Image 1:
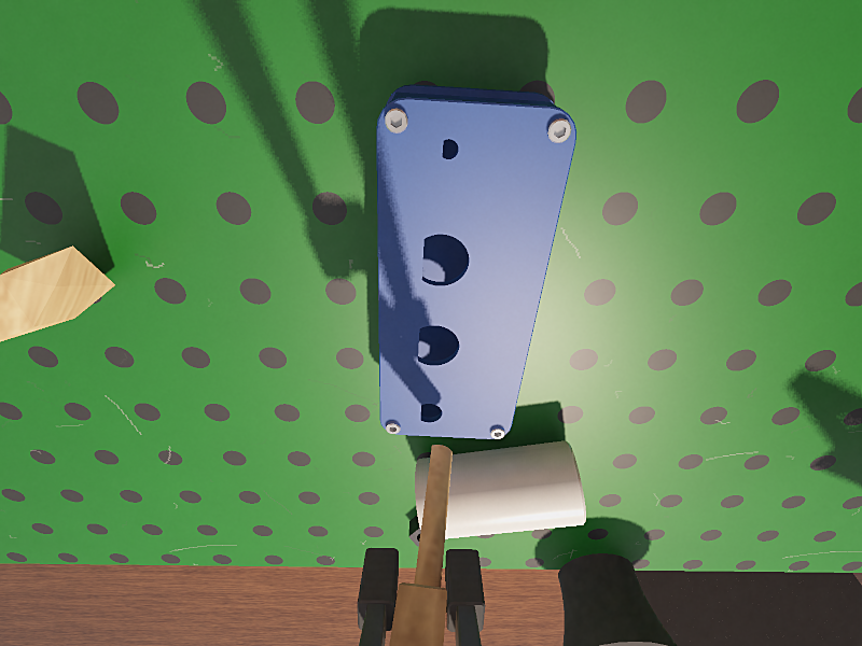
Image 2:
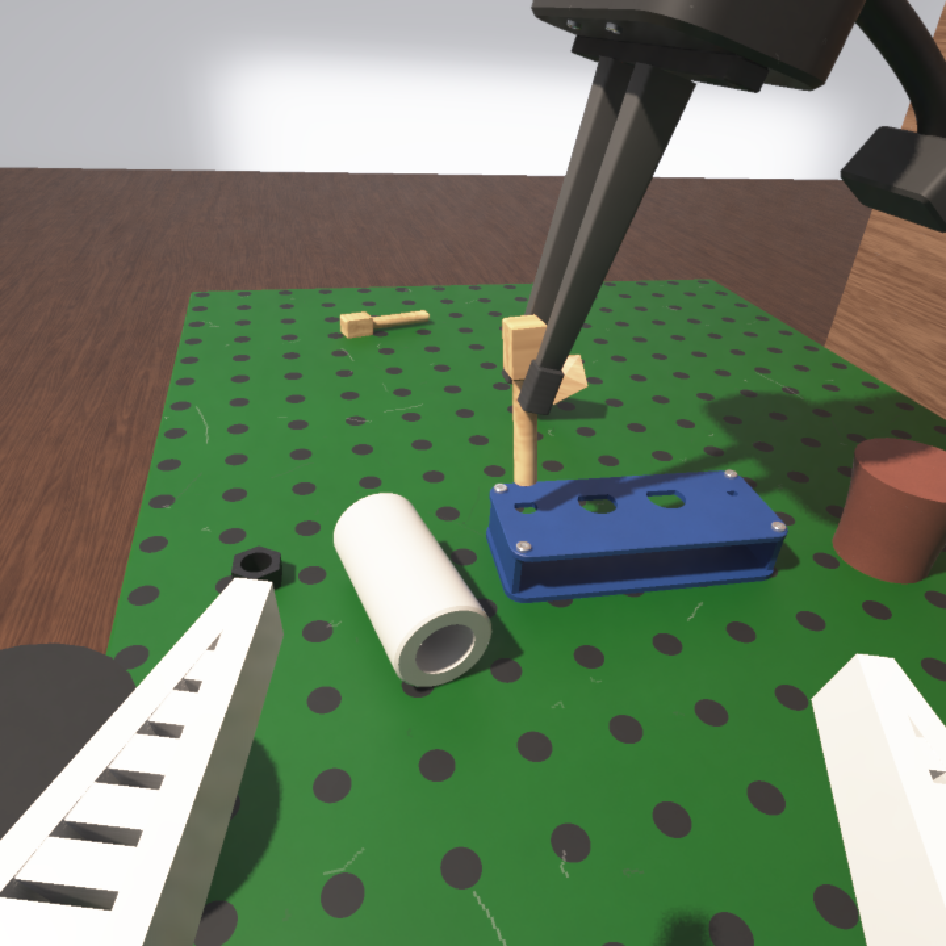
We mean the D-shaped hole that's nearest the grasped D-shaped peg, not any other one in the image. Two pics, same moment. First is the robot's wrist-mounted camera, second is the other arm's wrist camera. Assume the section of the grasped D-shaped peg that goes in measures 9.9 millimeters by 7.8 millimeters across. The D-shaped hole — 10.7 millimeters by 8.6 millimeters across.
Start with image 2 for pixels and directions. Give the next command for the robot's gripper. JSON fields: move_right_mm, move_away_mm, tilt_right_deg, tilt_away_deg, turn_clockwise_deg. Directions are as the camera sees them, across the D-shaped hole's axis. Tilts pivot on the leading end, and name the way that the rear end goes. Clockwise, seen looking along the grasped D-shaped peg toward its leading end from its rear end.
{"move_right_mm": 1.3, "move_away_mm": 5.0, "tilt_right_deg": 6, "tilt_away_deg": -4, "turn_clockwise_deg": 2}
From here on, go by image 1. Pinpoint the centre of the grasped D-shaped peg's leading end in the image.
(439, 452)
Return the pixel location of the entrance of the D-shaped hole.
(429, 413)
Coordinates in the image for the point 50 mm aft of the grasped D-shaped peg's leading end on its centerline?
(422, 598)
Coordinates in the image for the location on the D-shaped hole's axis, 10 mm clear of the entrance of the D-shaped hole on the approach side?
(428, 432)
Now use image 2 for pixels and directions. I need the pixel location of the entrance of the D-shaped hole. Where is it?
(525, 506)
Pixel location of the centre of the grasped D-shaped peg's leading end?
(525, 481)
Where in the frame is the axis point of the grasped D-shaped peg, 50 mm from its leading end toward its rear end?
(524, 371)
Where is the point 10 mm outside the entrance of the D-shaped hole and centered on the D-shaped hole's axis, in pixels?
(528, 488)
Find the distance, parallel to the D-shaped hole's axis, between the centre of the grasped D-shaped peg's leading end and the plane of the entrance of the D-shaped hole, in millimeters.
16.9 mm
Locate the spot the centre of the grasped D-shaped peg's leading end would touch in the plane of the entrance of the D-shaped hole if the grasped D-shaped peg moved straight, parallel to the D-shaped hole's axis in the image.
(522, 512)
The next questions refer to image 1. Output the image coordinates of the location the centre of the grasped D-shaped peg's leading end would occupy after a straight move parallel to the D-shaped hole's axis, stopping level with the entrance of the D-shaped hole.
(439, 418)
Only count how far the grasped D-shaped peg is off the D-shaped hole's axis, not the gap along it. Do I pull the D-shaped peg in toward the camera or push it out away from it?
Pull it in toward the camera, 3.1 mm.
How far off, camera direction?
3.1 mm too far from the camera.
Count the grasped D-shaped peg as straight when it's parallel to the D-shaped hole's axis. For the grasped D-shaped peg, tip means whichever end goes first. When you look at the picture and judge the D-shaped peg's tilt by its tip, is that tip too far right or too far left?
The tip is too far right.
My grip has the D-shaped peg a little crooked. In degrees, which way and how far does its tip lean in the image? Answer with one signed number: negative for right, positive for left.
-6°
